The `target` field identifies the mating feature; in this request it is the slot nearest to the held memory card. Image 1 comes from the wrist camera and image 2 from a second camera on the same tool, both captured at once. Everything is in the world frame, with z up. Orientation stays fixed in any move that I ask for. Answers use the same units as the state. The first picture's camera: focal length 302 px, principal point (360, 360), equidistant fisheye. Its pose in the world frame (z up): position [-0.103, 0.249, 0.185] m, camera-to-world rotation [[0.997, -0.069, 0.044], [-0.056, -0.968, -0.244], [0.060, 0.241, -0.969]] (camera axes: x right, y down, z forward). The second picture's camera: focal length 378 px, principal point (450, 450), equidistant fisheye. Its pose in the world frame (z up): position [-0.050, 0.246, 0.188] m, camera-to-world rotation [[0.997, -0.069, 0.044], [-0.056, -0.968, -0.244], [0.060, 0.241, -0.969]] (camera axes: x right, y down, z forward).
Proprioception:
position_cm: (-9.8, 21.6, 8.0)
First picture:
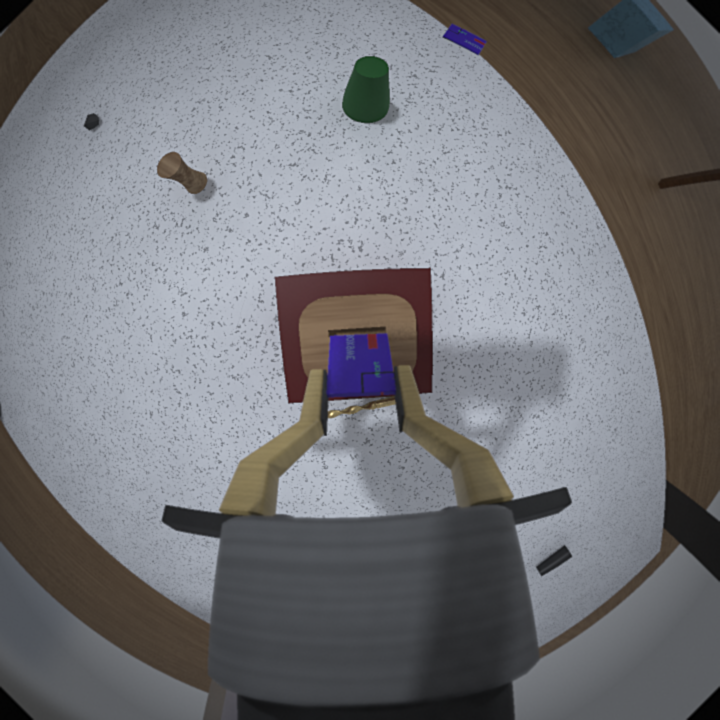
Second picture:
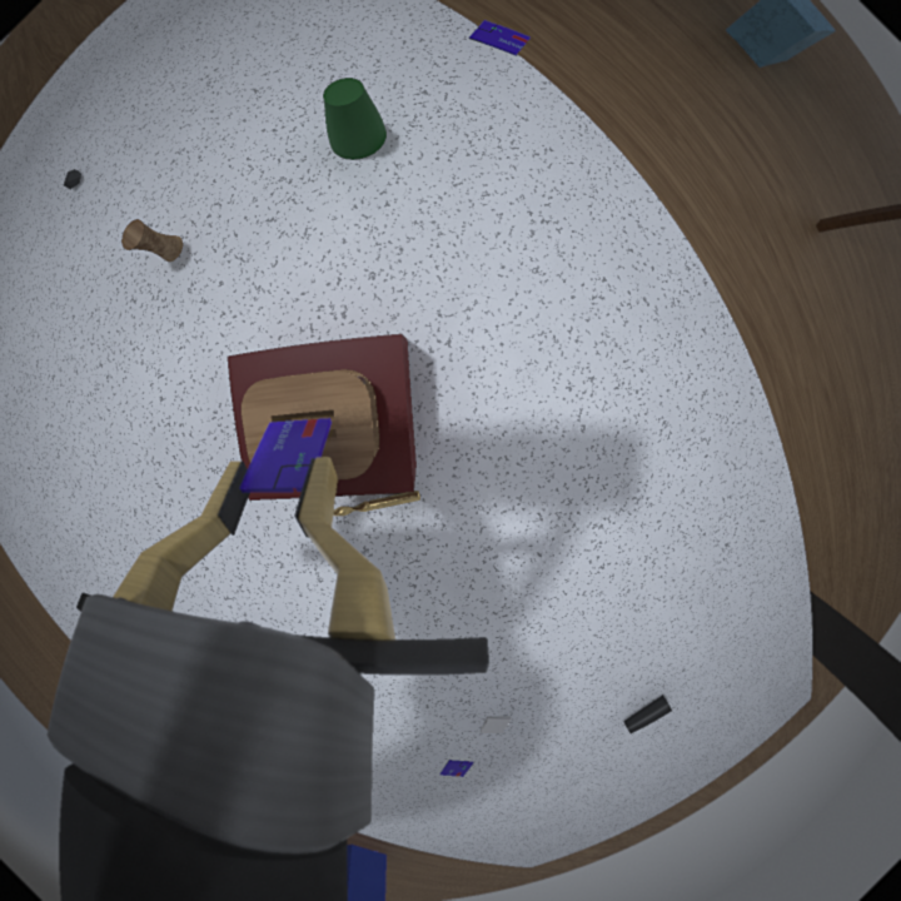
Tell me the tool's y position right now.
21.6
